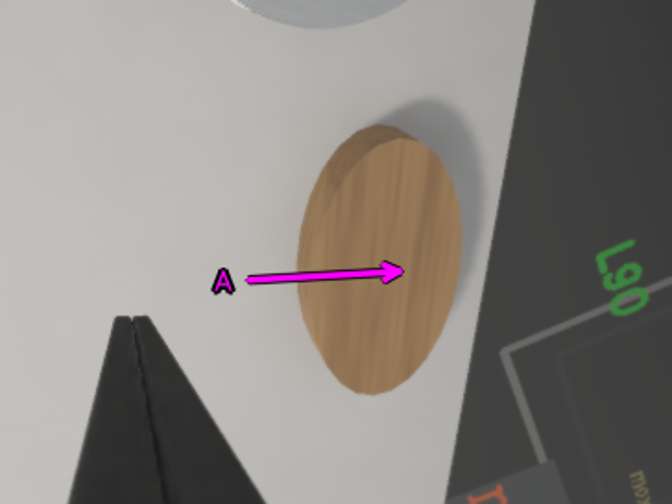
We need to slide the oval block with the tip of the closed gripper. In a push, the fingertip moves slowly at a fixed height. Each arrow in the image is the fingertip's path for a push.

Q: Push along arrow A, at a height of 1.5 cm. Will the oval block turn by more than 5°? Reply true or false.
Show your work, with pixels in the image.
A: The push goes from [249, 280] to [399, 271].
In the image, it goes mostly right.
The center of mass is at [375, 266]. Projected to the push's height, it's at [381, 272].
The push's line passes through the center of mass.
Pushing right, through the center of mass, slides it with almost no turn.
Answer: false
